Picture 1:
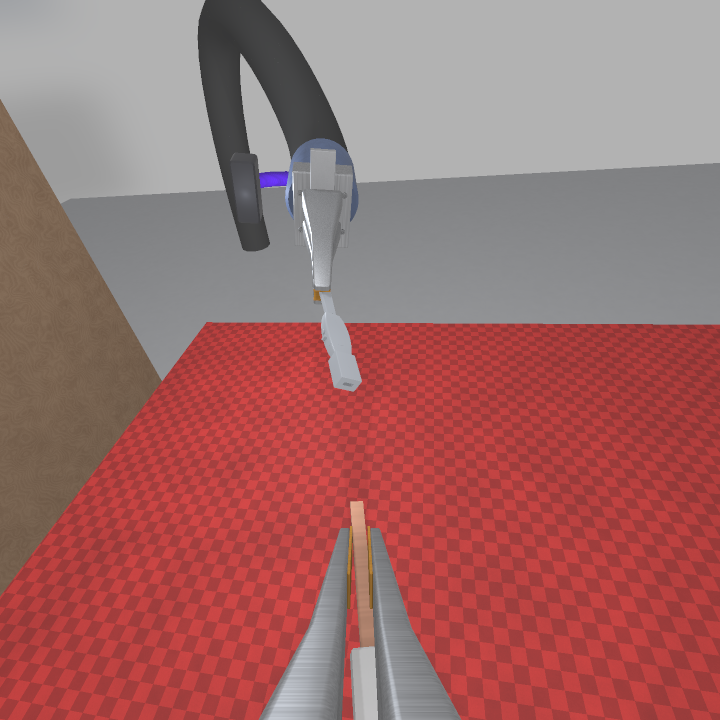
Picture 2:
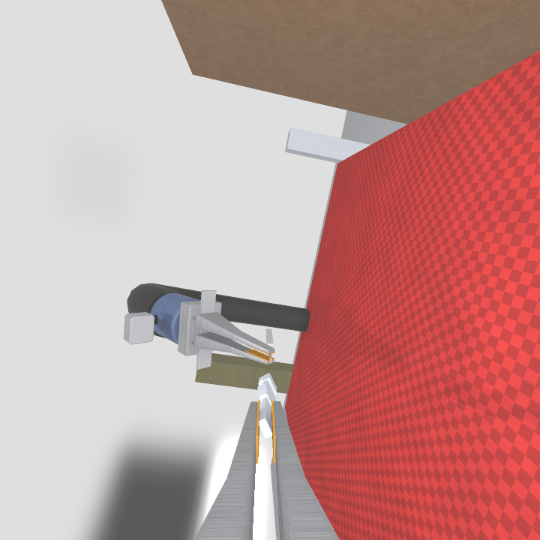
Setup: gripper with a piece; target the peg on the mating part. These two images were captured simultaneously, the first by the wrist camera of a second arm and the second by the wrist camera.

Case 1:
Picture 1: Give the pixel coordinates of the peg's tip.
(356, 502)
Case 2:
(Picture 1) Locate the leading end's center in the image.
(348, 384)
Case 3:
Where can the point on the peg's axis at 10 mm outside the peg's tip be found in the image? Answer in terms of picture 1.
(354, 480)
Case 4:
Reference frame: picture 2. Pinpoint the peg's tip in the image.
(270, 360)
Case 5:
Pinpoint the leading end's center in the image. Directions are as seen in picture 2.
(267, 382)
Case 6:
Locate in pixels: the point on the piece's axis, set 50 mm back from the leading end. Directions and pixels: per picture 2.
(266, 400)
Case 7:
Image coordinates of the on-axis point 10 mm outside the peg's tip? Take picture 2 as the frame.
(270, 363)
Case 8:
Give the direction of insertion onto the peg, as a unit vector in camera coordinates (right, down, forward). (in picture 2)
[-0.02, 0.03, 1.00]
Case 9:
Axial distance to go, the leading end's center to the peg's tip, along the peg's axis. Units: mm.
64.6 mm
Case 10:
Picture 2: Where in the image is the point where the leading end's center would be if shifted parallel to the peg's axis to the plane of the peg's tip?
(267, 360)
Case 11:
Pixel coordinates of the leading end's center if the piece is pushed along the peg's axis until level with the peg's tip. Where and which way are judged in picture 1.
(357, 498)
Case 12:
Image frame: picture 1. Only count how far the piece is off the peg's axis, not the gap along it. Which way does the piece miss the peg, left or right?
right
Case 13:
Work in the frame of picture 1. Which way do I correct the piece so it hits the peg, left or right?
left
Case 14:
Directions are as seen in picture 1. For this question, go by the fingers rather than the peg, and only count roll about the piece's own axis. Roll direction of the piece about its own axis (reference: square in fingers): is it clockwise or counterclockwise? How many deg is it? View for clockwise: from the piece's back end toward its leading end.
counterclockwise, 26°
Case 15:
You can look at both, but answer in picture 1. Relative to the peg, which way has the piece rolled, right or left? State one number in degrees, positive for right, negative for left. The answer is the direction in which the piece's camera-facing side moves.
+26
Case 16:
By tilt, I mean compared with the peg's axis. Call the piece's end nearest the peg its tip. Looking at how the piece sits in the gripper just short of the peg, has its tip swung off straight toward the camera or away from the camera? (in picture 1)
Its tip has swung 2° away from the camera.
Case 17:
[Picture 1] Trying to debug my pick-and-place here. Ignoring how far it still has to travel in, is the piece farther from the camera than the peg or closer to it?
Closer
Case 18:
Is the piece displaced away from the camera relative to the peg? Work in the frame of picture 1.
No
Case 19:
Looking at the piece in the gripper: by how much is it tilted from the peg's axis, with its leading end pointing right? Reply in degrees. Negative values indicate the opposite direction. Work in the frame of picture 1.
+7
